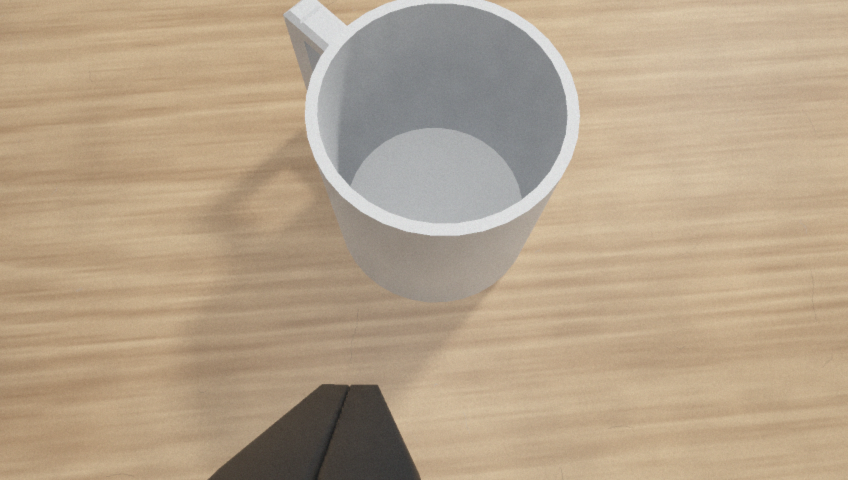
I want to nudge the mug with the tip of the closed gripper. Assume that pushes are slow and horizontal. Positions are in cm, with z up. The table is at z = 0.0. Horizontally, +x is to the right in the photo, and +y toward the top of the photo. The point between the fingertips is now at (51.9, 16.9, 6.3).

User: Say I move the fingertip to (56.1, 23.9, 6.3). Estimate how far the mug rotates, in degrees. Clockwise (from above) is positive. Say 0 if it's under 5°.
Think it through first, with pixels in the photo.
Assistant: The push goes from (350, 394) to (491, 167).
In the photo, it goes mostly up.
The center of mass is at (425, 164). Projected to the push's height, it's at (426, 126).
The push's line passes right of the center of mass.
Pushing up, right of the center of mass, turns it counterclockwise.
Answer: -25

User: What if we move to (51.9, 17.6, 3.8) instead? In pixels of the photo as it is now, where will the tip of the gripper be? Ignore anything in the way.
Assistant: (359, 377)

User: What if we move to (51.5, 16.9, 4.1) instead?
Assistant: (343, 399)

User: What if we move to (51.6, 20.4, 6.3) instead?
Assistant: (342, 275)
